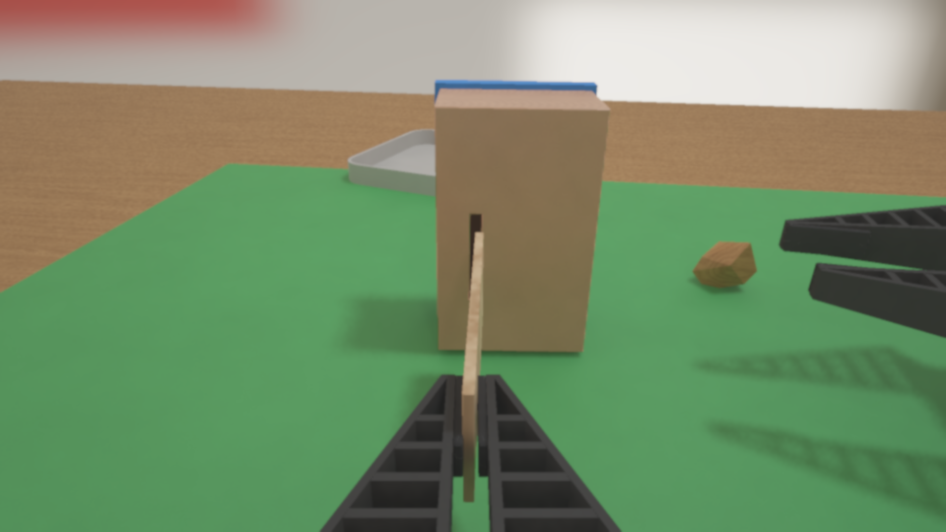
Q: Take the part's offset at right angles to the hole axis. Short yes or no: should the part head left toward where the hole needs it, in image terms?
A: Yes
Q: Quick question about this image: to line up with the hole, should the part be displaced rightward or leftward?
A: It should be displaced leftward.
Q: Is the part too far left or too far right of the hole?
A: right
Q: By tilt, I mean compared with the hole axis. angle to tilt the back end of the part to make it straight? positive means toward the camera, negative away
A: +2°
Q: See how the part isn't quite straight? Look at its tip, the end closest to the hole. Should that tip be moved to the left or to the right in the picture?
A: Left
